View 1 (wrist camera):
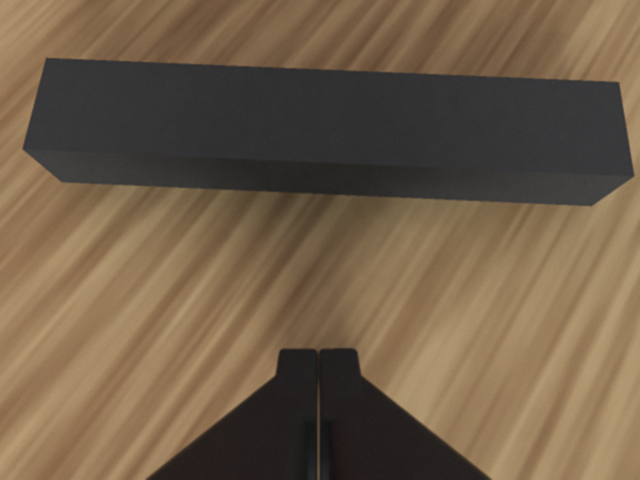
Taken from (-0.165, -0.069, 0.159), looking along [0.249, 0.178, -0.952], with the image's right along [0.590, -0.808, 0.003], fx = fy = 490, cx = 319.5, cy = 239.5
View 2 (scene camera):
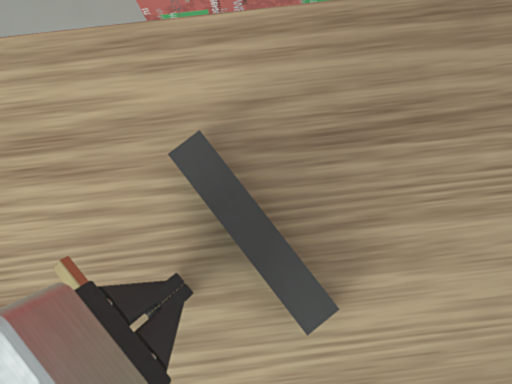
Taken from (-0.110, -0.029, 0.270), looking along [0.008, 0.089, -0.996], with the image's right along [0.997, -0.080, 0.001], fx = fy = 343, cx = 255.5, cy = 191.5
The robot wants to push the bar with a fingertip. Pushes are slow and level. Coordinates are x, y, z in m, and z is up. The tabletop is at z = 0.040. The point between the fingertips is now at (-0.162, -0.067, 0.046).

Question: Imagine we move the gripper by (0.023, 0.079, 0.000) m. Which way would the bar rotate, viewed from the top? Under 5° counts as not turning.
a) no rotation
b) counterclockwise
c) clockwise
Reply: c
